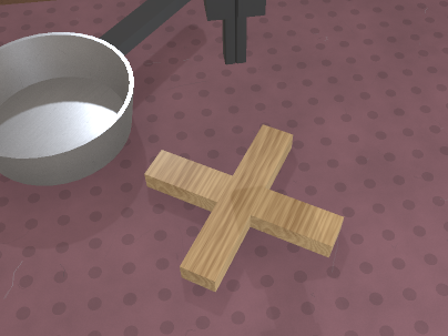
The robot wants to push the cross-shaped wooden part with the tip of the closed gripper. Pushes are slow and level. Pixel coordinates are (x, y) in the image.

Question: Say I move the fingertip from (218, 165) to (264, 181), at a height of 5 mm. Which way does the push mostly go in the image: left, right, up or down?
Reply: right

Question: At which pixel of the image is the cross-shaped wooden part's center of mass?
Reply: (241, 201)

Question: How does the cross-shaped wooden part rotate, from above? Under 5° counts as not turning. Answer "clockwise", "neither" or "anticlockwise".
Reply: clockwise
